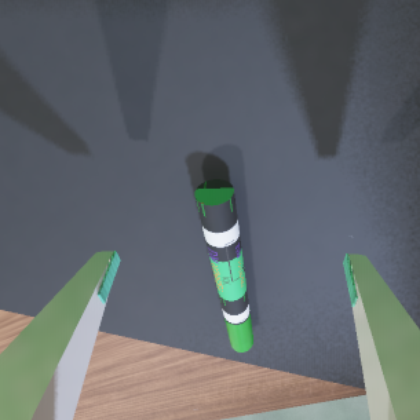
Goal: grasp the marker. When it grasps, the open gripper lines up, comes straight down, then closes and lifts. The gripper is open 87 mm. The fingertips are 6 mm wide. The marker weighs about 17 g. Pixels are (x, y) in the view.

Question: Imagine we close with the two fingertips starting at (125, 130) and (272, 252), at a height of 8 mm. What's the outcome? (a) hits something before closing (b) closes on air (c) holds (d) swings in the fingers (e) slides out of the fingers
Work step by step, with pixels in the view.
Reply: Way in: clear.
The fingers overlap it by 8 mm from their tips.
They meet a corner or a slope.
That's too steep for friction to hold.
Answer: e
